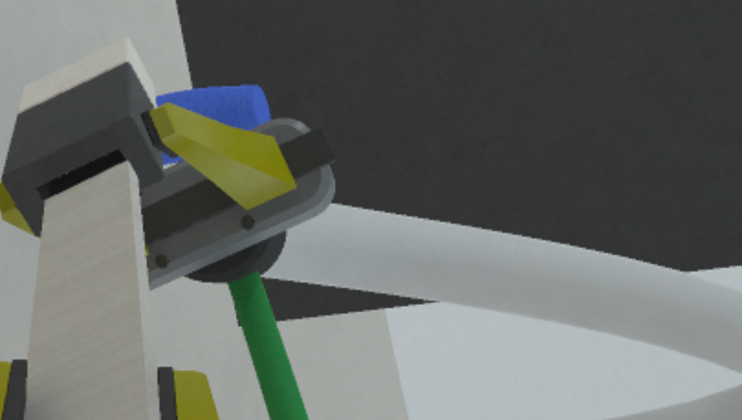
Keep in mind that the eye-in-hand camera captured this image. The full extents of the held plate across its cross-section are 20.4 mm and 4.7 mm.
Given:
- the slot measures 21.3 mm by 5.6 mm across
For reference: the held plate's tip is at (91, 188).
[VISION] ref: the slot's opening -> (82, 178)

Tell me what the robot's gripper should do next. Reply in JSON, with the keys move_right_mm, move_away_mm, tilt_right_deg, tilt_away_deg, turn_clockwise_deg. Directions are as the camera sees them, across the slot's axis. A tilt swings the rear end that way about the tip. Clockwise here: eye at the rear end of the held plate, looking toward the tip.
{"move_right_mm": -2.0, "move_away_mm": 1.1, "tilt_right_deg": -1, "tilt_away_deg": 2, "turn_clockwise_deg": 0}

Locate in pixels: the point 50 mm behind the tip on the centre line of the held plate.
(90, 318)

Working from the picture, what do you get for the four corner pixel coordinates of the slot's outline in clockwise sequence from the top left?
(35, 188), (119, 149), (130, 169), (47, 208)

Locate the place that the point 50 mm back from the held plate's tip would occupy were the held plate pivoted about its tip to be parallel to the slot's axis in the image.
(84, 326)

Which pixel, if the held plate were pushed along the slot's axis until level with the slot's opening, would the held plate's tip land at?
(92, 175)
